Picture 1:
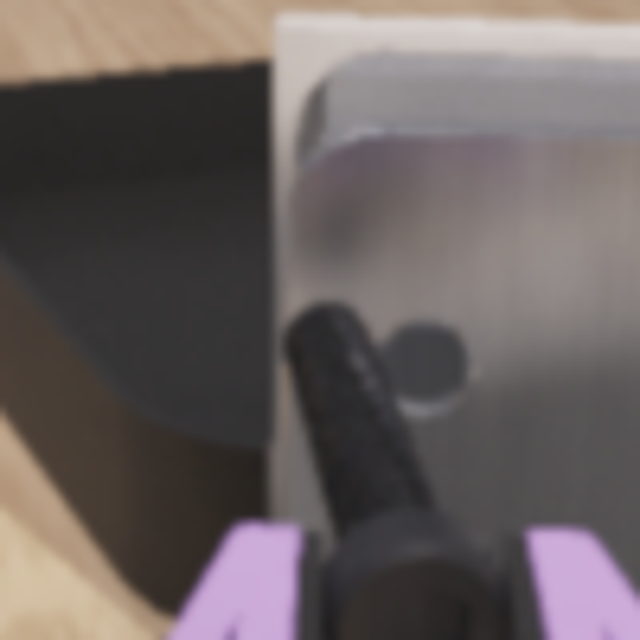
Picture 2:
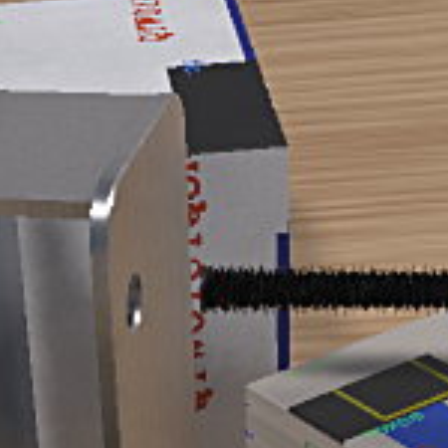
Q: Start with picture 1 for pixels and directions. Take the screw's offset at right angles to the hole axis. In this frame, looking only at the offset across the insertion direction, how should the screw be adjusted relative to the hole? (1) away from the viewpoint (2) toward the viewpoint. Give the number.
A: 1

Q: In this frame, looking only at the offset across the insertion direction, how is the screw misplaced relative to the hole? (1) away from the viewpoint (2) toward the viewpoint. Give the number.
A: 2

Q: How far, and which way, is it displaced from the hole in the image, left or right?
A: 9.1 mm left

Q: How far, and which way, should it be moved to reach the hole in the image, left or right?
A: 9.1 mm right

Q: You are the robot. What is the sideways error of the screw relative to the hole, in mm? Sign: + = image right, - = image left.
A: -9.1 mm

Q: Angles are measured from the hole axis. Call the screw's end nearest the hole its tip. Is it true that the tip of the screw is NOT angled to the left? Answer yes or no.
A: no
